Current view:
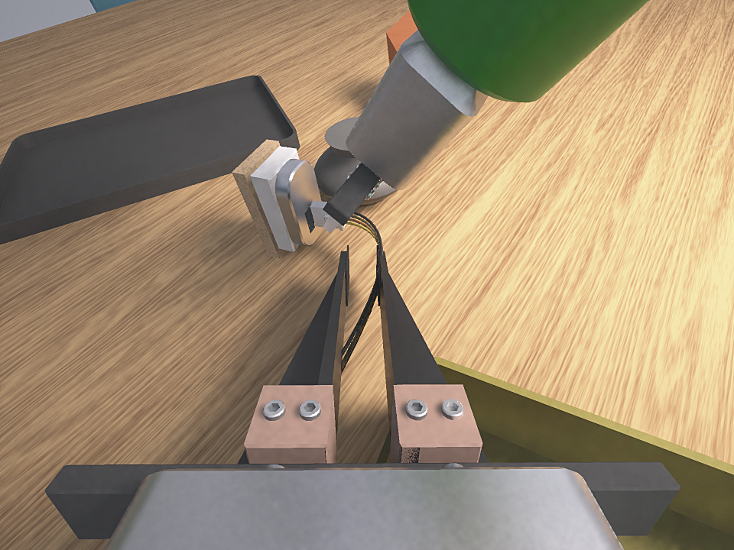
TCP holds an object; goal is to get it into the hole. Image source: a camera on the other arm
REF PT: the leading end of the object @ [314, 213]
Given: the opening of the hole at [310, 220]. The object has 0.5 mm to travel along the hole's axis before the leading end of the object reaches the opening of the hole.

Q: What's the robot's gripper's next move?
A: Swing the object's back end 6° toward the bottom of the picture and 6° to the near side, pivoting on its leading end. Shift the object 4.3 mm toward the bottom of the picture and 2.2 mm to the near side. Then guide it straight in.
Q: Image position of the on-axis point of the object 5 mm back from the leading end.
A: [322, 214]
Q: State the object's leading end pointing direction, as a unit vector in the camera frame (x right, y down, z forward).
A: [-0.96, -0.13, 0.23]
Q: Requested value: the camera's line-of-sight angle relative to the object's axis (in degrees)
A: 68
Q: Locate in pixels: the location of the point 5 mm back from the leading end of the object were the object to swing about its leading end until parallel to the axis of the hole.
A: [321, 215]
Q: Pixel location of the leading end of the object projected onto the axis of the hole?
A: [310, 220]
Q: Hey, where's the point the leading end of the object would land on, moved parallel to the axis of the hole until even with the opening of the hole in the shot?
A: [313, 213]
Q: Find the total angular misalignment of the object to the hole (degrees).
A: 8
